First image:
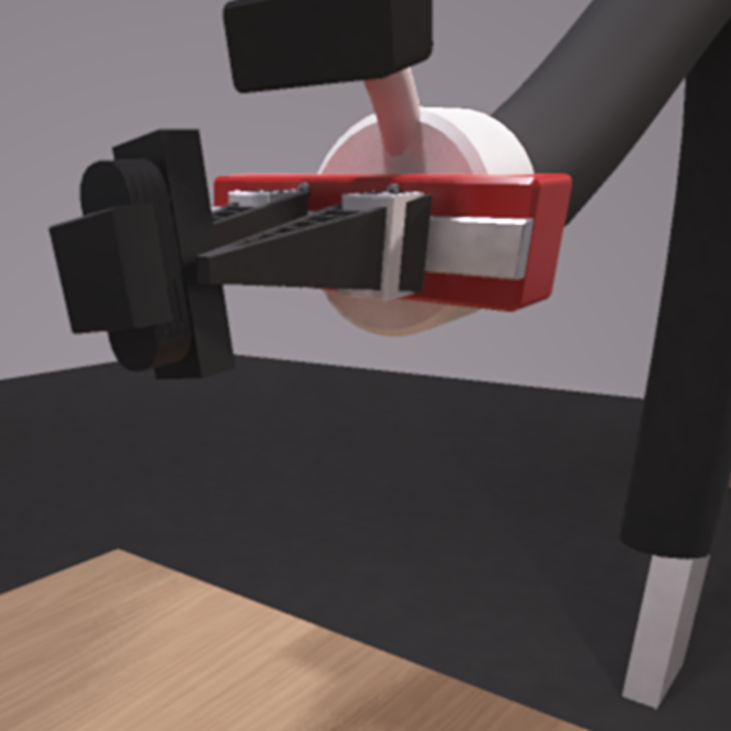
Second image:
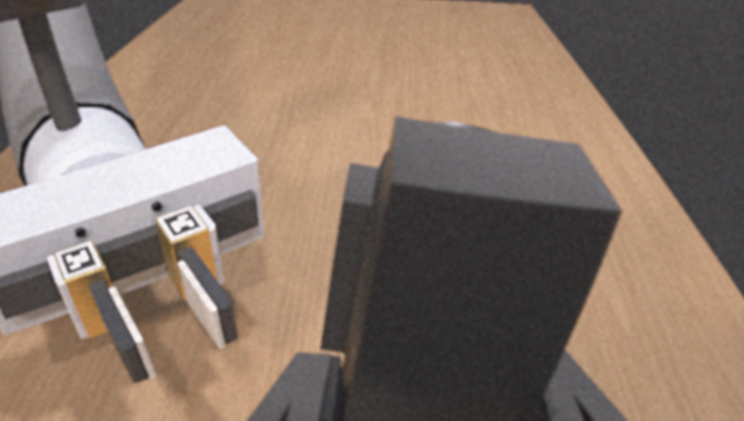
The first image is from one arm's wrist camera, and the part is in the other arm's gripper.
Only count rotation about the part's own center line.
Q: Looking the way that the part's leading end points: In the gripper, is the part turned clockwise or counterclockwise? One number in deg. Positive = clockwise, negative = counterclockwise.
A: 11
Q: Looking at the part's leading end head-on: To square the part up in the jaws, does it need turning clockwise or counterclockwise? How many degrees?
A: 11° clockwise
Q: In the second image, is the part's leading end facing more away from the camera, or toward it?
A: away
